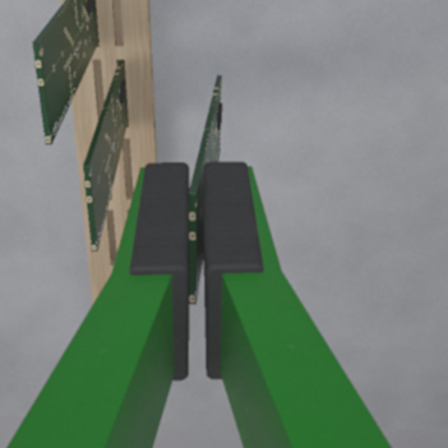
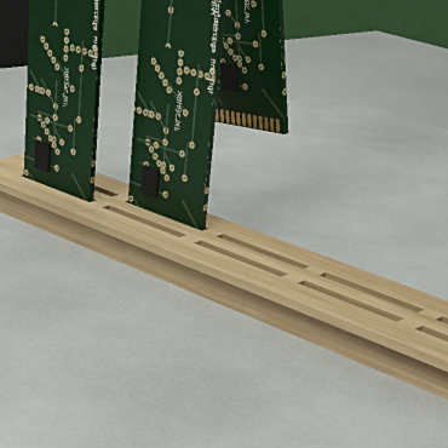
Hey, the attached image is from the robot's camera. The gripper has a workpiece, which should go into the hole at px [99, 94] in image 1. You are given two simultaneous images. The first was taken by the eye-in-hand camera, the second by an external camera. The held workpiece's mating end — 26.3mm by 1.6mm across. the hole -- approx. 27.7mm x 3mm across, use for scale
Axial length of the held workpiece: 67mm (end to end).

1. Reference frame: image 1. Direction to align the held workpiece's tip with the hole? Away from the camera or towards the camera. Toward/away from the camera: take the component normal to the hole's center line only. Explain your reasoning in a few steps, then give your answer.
Image 1: tip at (219, 112), hole at (99, 94)
Image 2: tip at (249, 127), hole at (143, 220)
Let g be the gap along the axis, d the offset away from image 1's camera, and s the offset to the right in image 1
s ≈ 41.5 mm
In image 1 it looks -6.5 mm out along the axis: 0.5 g + 0.85 d - 0.19 s = -6.5
In image 2 it looks 27.8 mm out along the axis: 0.94 g - 0.26 d + 0.2 s = 27.8
Solving: g = 18.2 mm, d = -9.1 mm
=> away
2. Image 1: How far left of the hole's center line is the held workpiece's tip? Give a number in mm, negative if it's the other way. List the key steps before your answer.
Tip at (219, 112), hole at (99, 94)
Gap along the axis ≈ 18.1 mm
Pushed straight in, it lands at (216, 86)
Its miss has a component of 114.9 px right
Scale that way ≈ 2.77 px/mm
Offset = 114.9 / 2.77 = 41.5 mm
=> -41.5
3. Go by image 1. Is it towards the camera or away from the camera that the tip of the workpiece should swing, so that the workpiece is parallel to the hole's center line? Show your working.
Tip at (219, 112)
50 mm back along its center line: (201, 201)
If it were straight, that would be at (227, 219)
The difference has a component of 13.4 px towards the camera
At about 3.49 px/mm, that's 13.4 / 3.49 = 3.8 mm
Its back end leans asin(3.8 / 50) = 4° that way, so its tip points away from the camera
=> towards
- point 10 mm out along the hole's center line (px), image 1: (94, 108)
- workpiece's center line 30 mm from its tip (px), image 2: (243, 18)
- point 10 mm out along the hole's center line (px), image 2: (146, 183)
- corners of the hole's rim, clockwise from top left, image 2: (101, 207), (109, 205), (187, 235), (179, 237)
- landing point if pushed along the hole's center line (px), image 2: (243, 190)
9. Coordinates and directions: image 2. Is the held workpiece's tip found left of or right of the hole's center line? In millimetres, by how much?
right, 25.8 mm
